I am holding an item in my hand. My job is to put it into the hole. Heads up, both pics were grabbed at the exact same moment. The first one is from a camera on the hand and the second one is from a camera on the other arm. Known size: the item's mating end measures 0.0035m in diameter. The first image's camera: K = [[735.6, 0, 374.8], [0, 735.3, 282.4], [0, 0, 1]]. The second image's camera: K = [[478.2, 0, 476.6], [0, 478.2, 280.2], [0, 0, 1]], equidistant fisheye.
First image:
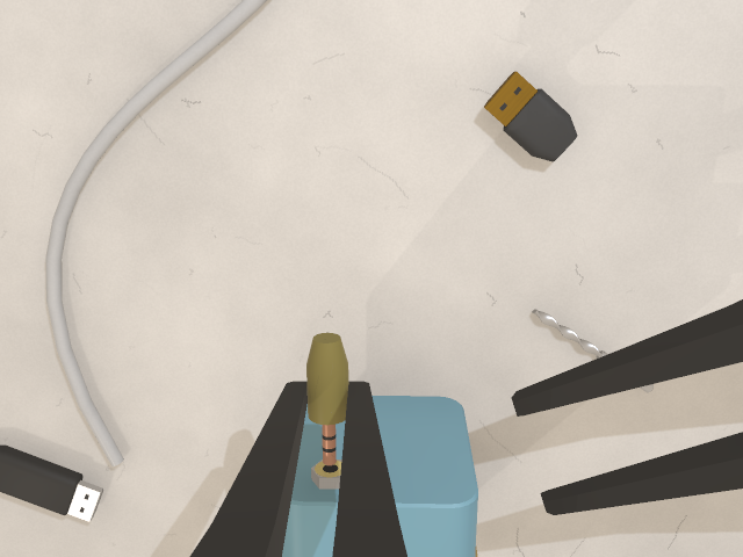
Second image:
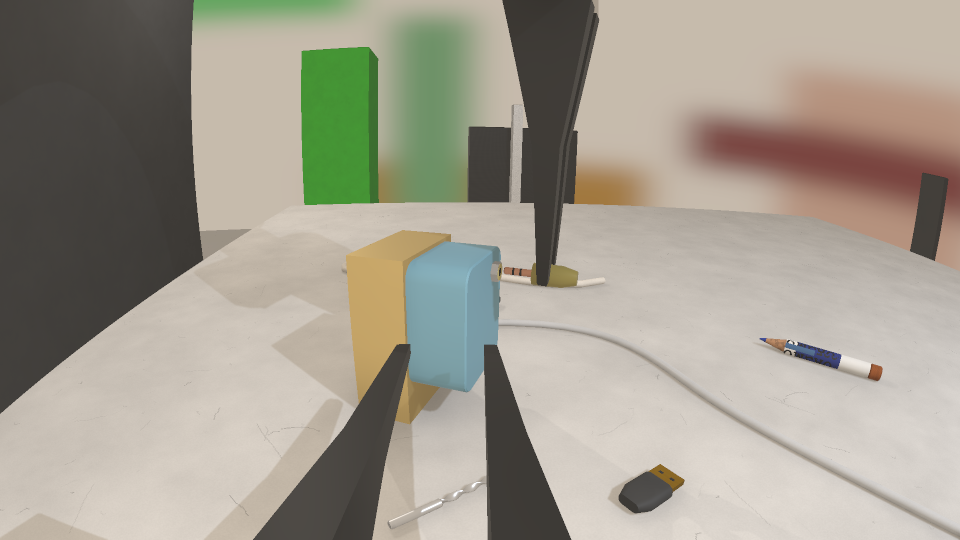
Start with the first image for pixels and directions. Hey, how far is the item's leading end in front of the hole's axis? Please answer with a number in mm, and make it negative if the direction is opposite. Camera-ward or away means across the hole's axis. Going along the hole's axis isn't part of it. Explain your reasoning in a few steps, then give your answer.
The first image: tip at (329, 463), hole at (330, 468)
The second image: tip at (504, 270), hole at (499, 271)
Let g be the gap along the axis, d the offset away from the first image's camera, and s the offset to the right in the first image
s ≈ -0.2 mm
In the first image it looks 1.3 mm out along the axis: 0.84 g + 0.54 d = 1.3
In the second image it looks -1.0 mm across the axis (down is positive): 0.92 d + 0.39 s = -1.0
Solving: g = 2.2 mm, d = -1.0 mm
Answer: 1.0

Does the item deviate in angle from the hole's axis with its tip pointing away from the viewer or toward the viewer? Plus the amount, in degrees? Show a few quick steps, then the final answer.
If it were straight, the item would be seen about 58° from end-on
It's seen about 58° from end-on
Its rear end leans 58 - 58 = 0°
Answer: 0 degrees
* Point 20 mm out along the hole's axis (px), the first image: (328, 399)
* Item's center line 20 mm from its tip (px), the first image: (328, 393)
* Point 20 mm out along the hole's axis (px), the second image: (541, 276)
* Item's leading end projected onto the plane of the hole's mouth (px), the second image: (499, 269)
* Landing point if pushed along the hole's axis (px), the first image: (329, 470)
